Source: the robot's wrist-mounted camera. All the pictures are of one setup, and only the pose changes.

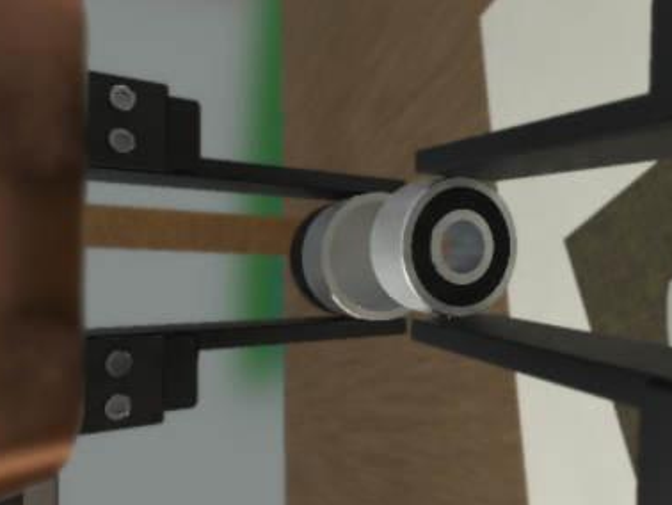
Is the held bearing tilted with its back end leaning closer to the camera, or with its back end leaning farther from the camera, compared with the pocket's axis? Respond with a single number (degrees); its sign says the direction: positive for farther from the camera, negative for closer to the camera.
0
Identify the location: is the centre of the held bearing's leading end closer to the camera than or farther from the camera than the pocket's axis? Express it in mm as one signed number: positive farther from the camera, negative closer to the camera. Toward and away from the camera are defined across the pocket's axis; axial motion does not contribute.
-2
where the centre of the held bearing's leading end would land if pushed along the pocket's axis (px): [375, 250]

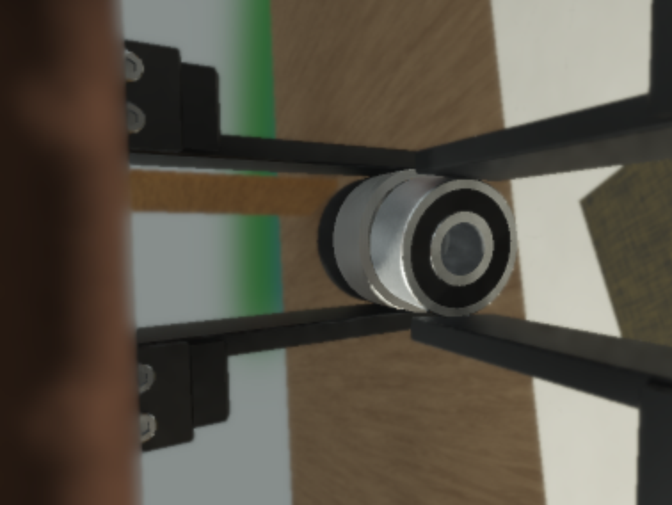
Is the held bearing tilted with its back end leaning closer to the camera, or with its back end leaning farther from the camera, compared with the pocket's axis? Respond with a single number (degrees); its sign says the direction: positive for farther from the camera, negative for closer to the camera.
0
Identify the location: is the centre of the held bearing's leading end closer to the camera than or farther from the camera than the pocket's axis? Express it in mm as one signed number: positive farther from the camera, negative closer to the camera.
-3
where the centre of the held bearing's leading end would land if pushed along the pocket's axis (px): [413, 240]

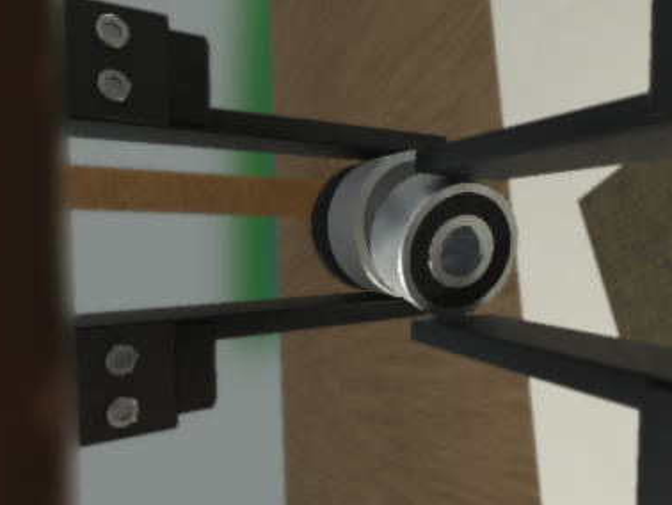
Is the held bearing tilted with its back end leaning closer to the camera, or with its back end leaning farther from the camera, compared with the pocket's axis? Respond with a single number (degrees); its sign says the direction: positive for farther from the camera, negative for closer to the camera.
-1
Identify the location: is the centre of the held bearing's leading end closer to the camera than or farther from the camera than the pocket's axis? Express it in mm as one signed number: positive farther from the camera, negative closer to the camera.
0
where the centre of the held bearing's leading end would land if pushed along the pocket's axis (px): [421, 236]

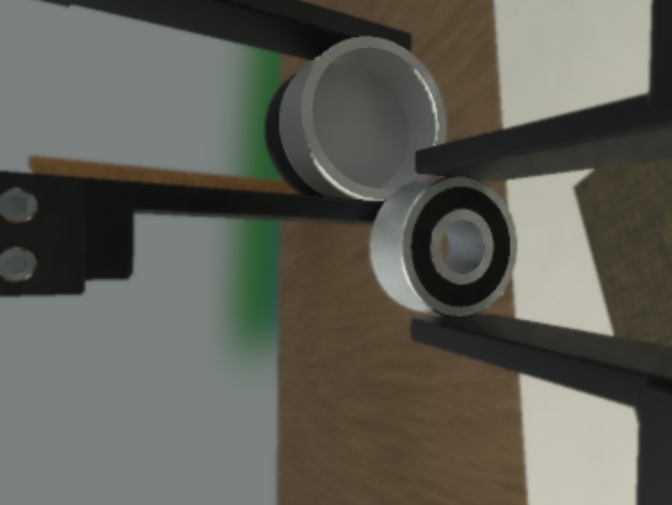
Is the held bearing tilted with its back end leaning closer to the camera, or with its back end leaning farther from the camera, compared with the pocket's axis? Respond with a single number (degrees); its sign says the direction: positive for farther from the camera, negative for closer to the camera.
0
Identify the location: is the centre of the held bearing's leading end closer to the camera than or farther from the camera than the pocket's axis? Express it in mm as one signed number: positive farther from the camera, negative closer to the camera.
7
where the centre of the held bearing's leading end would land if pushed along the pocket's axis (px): [428, 246]

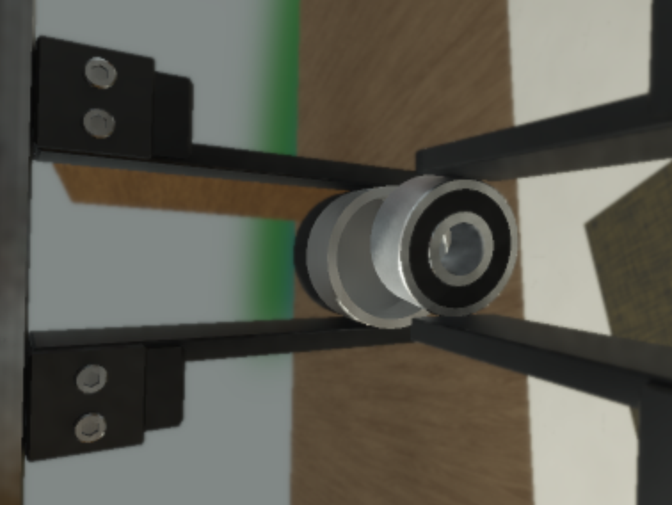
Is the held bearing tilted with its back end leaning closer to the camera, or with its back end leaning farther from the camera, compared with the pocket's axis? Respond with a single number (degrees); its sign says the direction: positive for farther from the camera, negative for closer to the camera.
0
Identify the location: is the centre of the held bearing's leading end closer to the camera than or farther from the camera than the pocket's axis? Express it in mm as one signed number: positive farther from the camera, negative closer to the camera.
3
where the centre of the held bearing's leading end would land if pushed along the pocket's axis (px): [407, 239]

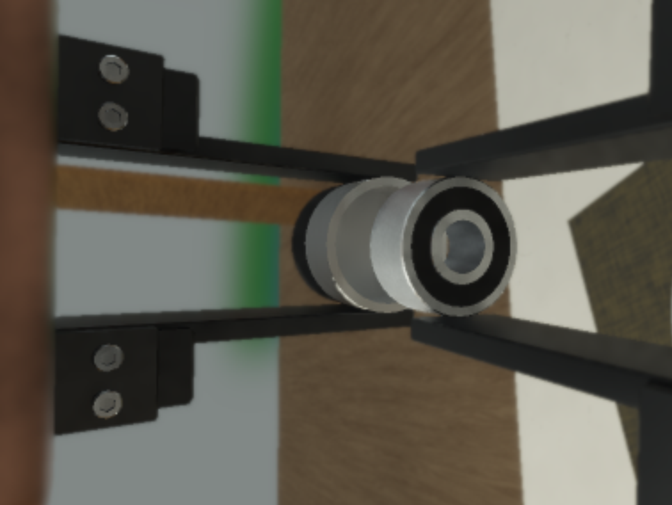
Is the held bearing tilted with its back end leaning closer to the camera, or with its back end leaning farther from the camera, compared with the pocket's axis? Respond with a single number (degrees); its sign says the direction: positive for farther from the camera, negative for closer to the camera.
0
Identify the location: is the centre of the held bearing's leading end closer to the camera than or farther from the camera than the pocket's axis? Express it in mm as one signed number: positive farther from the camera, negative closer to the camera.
0
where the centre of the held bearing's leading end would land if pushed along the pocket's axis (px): [390, 245]

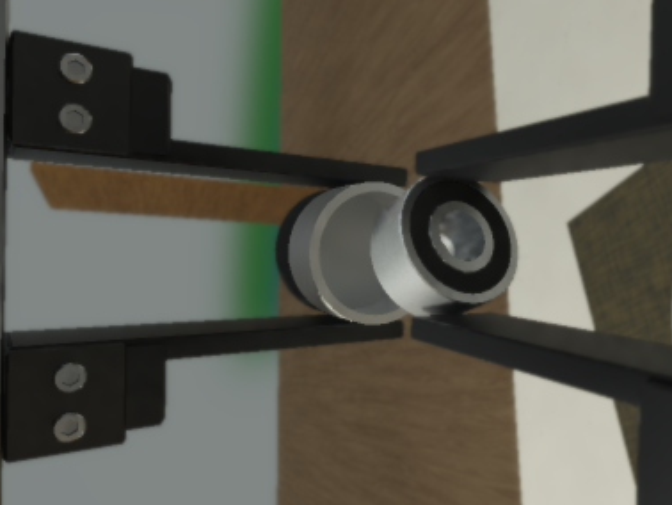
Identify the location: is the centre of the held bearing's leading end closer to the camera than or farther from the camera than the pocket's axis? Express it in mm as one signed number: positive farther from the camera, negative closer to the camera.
6
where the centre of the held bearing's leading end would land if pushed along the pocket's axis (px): [399, 255]

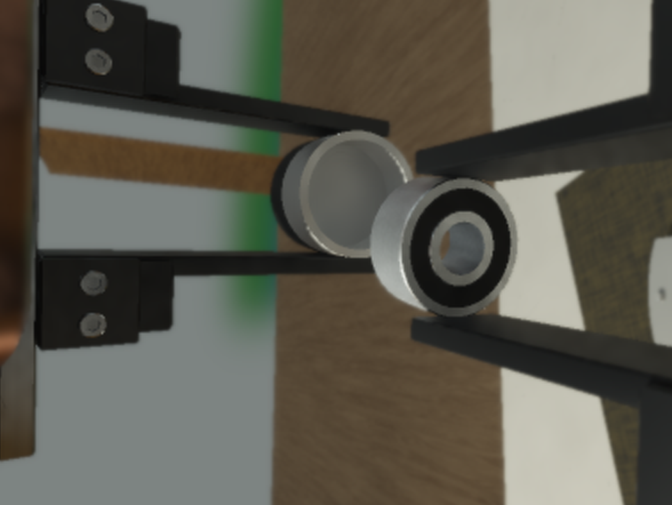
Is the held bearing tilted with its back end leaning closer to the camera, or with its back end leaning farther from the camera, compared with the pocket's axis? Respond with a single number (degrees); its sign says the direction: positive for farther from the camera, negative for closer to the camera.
-1
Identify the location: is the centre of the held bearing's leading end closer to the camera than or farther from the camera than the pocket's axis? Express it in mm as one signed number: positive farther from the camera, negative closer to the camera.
2
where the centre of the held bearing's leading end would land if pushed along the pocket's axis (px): [366, 234]
